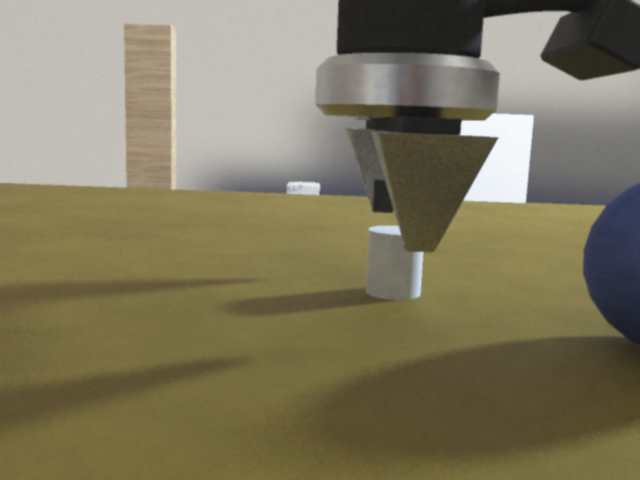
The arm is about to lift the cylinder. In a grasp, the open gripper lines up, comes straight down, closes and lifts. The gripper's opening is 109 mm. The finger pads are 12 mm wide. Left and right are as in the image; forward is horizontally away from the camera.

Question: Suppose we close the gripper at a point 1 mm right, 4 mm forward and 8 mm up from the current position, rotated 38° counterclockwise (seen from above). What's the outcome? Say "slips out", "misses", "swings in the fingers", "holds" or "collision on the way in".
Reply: misses
